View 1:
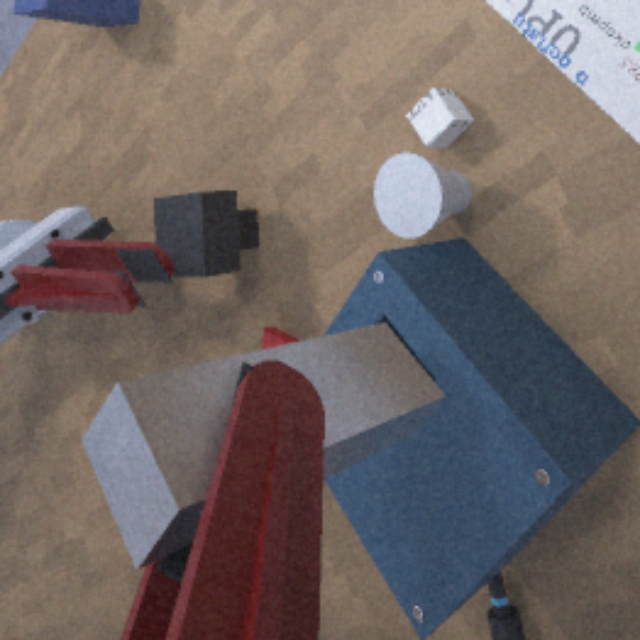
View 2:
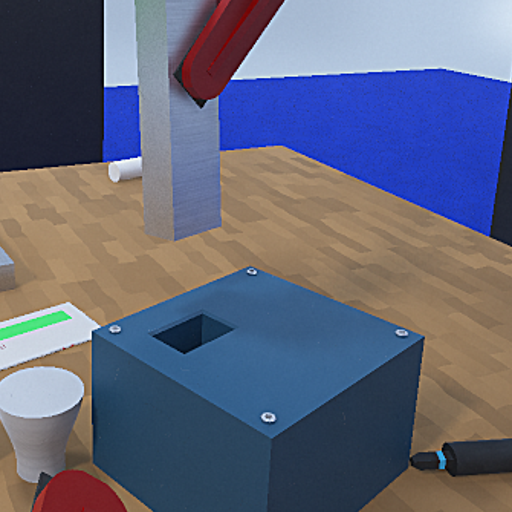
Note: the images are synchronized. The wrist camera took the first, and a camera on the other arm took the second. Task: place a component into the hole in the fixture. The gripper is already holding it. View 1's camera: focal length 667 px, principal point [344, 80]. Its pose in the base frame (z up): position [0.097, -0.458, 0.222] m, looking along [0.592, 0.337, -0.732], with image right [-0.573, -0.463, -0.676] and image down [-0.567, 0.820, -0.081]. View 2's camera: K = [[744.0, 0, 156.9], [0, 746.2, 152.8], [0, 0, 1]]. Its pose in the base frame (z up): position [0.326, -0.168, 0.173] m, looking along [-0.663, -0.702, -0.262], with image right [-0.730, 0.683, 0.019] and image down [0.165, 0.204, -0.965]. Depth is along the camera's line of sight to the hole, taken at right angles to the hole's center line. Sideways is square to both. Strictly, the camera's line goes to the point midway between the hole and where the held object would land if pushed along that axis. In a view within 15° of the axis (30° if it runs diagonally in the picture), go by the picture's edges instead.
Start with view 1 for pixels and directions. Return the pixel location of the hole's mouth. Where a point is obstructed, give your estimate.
[394, 362]
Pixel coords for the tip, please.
[398, 377]
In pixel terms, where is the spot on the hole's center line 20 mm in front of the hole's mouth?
[352, 378]
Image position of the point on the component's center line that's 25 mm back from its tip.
[340, 398]
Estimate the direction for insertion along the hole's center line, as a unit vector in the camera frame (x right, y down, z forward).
[0.68, 0.08, 0.73]
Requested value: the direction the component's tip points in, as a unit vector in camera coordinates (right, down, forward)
[0.61, 0.16, 0.77]
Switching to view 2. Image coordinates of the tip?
[183, 229]
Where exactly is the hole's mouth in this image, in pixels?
[193, 330]
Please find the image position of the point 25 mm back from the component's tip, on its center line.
[181, 160]
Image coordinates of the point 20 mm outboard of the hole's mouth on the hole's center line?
[195, 275]
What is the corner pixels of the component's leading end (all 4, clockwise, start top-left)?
[144, 233], [191, 219], [221, 226], [174, 241]
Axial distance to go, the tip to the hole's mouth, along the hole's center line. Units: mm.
27 mm
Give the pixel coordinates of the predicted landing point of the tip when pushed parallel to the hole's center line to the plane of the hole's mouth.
[181, 298]
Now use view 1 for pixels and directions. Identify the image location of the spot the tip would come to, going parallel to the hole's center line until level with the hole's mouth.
[455, 355]
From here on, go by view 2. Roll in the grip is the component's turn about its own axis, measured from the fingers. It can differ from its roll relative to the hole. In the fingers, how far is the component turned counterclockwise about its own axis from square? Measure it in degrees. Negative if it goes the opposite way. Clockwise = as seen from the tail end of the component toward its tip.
3.2
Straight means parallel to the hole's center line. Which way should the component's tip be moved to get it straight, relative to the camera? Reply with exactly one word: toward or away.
away
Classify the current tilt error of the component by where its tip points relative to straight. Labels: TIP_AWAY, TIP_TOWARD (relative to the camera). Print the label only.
TIP_TOWARD
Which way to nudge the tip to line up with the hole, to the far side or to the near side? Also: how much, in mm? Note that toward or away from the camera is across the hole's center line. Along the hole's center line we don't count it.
23 mm to the near side
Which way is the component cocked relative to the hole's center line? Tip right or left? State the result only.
right
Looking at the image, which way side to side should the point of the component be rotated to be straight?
Left
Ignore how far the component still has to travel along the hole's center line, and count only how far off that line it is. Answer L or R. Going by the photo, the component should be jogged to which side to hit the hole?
R
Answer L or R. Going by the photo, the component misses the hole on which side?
L
